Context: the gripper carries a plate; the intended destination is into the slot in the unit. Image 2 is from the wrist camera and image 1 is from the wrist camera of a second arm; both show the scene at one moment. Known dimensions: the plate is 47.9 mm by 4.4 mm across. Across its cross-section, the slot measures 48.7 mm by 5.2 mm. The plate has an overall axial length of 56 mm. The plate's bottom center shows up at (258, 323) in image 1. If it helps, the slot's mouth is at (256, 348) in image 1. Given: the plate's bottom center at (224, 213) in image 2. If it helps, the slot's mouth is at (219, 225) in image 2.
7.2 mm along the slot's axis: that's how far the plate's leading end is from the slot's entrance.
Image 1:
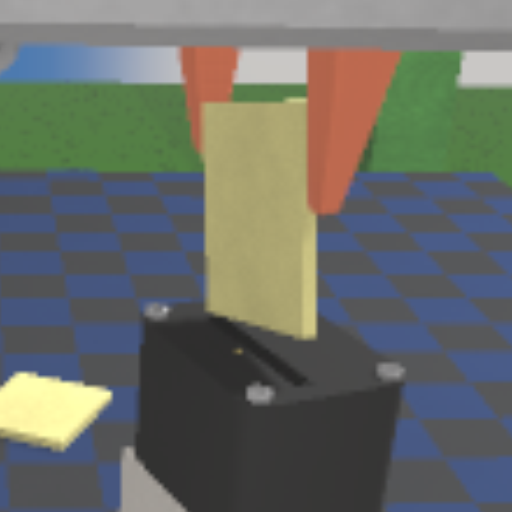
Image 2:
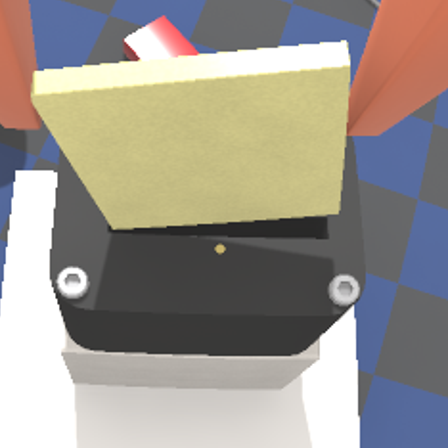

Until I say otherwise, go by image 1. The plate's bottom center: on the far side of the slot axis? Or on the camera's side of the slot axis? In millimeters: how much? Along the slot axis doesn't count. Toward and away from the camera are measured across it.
camera's side, 0.1 mm

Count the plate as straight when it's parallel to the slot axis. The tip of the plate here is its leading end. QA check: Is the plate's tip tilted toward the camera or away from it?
The tip is tilted 10.7° toward the camera.

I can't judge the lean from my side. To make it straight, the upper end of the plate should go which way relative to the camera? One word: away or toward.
toward

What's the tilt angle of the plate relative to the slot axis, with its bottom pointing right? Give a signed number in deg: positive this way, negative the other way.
6.5

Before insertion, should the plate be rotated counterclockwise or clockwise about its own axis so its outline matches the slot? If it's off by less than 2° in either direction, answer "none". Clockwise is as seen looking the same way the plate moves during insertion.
none
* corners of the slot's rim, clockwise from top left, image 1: (205, 317), (221, 314), (312, 382), (295, 385)
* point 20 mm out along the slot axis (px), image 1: (263, 277)
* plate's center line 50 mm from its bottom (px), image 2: (191, 91)
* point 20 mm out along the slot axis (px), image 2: (231, 188)
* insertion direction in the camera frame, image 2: [0.00, 0.51, 0.86]
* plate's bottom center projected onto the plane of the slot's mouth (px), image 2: (220, 225)
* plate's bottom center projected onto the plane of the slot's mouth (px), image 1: (256, 348)
